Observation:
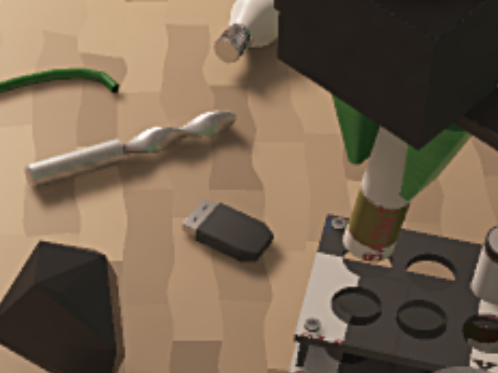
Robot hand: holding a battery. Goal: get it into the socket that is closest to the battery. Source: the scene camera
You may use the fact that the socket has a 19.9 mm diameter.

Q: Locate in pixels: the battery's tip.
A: (368, 244)
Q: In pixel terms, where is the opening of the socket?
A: (356, 305)
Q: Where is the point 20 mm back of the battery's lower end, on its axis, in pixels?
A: (382, 203)
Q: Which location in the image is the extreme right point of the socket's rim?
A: (382, 310)
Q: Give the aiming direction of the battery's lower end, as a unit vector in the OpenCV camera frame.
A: [-0.12, 0.58, 0.80]
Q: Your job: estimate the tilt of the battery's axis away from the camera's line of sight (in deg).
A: 47
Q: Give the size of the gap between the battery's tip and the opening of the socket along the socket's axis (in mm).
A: 33.6
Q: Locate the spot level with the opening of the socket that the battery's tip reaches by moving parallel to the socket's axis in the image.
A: (354, 306)
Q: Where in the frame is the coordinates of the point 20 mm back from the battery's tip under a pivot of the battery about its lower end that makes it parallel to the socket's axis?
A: (376, 203)
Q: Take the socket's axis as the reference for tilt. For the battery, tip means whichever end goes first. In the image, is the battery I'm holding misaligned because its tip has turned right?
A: No
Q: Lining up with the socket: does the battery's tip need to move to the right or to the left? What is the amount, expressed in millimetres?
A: 0.6 mm right
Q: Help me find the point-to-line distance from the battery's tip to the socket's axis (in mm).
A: 0.9
